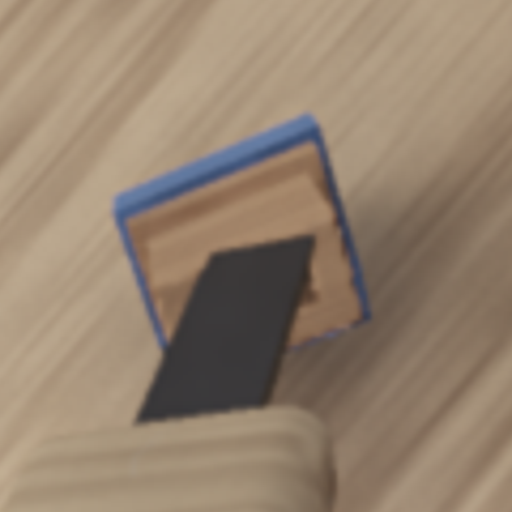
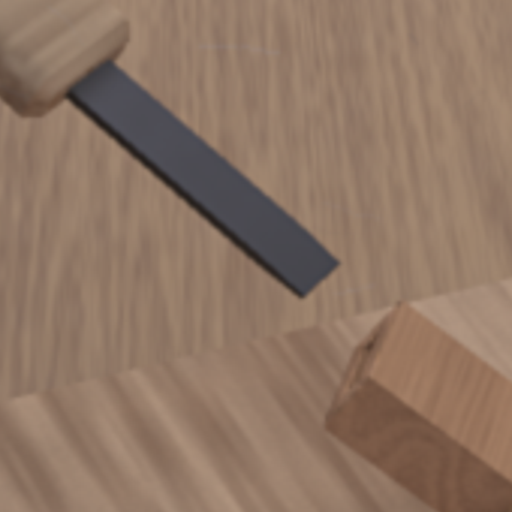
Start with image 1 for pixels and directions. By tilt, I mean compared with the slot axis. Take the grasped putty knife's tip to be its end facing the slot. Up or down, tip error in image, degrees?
Up 10°

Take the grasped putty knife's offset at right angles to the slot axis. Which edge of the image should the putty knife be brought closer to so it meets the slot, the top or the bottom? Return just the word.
bottom

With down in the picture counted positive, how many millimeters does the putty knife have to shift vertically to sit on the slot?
8.5 mm

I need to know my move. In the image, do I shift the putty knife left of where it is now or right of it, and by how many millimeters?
Right of it, 1.4 mm

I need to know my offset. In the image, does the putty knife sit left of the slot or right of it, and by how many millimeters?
Left of it, 1.4 mm

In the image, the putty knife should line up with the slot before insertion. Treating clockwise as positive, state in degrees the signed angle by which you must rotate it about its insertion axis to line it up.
-9°

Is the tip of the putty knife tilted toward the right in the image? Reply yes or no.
yes

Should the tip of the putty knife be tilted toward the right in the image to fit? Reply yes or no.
no

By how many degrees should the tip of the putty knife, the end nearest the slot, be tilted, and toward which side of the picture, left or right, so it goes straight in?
11° to the left
